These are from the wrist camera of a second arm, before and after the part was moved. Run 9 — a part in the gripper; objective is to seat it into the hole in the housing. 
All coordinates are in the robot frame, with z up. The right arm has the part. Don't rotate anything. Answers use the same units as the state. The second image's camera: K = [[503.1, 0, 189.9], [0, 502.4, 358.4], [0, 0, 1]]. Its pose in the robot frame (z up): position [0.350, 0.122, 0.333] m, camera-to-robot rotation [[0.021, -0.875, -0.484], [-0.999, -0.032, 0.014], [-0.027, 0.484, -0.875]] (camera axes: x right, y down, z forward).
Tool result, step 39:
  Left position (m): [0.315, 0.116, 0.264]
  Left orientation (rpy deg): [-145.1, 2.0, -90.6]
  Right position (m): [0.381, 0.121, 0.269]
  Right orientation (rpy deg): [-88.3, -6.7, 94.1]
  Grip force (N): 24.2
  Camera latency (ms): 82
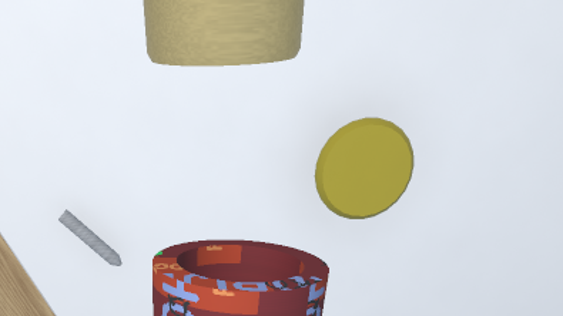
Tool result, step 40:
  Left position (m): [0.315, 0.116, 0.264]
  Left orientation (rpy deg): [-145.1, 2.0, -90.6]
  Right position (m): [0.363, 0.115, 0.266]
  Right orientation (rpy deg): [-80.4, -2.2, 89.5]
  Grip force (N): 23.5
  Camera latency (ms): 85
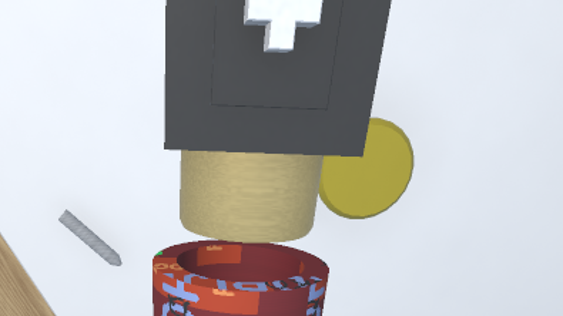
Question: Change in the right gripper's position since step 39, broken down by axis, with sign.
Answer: [-0.018, -0.006, -0.003]
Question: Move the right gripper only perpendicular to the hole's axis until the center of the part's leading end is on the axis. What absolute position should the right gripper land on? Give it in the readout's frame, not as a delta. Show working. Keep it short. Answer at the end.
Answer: Now at [0.363, 0.115, 0.266]
Move by [0.000, 0.000, -0.002]
x: 0.363 + 0.000 = 0.363
y: 0.115 + 0.000 = 0.115
z: 0.266 - 0.002 = 0.264
Final answer: [0.363, 0.115, 0.264]
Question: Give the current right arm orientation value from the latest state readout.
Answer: [-80.4, -2.2, 89.5]
